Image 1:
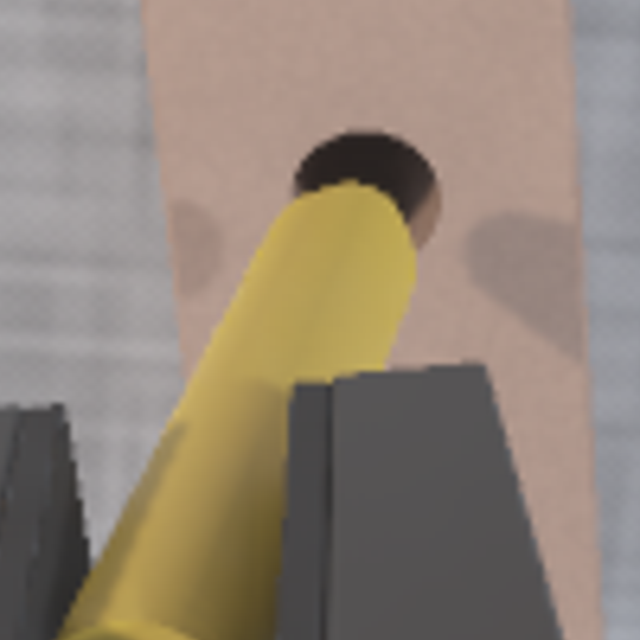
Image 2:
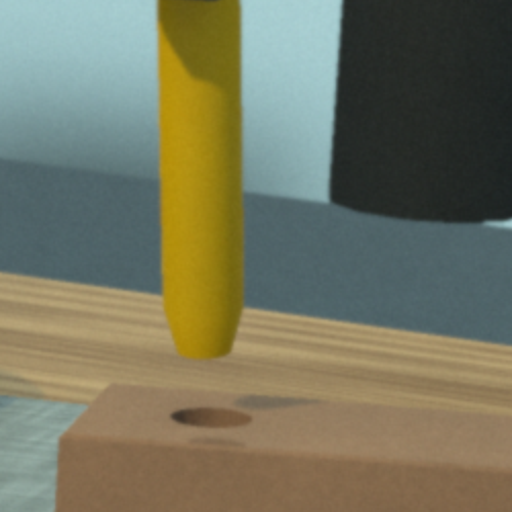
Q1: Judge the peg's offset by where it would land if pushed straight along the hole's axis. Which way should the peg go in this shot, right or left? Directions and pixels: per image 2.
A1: It should go right.
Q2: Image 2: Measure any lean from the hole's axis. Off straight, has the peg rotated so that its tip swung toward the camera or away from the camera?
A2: Away from the camera
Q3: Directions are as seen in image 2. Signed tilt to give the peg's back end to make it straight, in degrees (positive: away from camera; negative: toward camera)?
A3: +7°
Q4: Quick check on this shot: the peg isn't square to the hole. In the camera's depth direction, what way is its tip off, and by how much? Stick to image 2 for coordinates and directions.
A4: Away from the camera, 7°
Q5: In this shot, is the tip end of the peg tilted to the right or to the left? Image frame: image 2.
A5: It's tilted to the right.
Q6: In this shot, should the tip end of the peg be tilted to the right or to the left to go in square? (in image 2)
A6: It should be tilted to the left.
